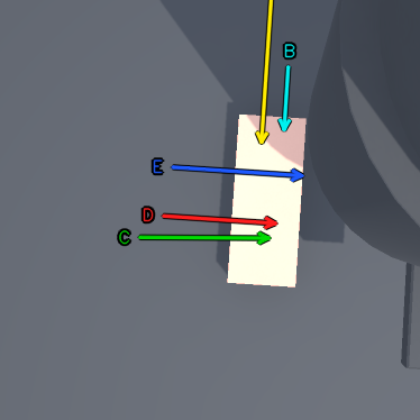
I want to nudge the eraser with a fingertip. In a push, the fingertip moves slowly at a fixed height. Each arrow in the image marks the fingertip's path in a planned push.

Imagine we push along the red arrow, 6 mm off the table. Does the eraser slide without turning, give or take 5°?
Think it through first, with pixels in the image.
The push goes from [163, 215] to [274, 223].
In the image, it goes mostly right.
The center of mass is at [267, 200].
The push's line passes below the center of mass.
Pushing right, below the center of mass, turns it counterclockwise.
Answer: No.
